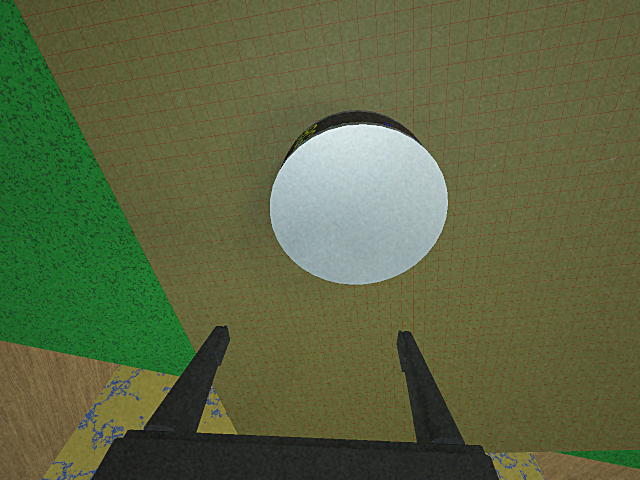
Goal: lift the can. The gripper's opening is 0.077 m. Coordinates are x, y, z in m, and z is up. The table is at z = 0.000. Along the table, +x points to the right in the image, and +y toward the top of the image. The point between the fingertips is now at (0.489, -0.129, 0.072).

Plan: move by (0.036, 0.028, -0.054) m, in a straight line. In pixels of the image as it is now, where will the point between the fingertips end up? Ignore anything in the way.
(383, 225)

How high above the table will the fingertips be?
0.018 m

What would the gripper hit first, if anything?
The can

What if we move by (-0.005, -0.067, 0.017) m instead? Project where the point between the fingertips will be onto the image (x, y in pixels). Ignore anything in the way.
(302, 448)

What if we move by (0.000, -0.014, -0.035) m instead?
(316, 304)

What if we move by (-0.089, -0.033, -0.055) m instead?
(185, 300)

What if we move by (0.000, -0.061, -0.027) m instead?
(316, 368)

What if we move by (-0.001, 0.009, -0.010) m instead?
(311, 303)

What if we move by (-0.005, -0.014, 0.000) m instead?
(301, 354)

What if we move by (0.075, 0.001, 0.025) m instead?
(504, 389)
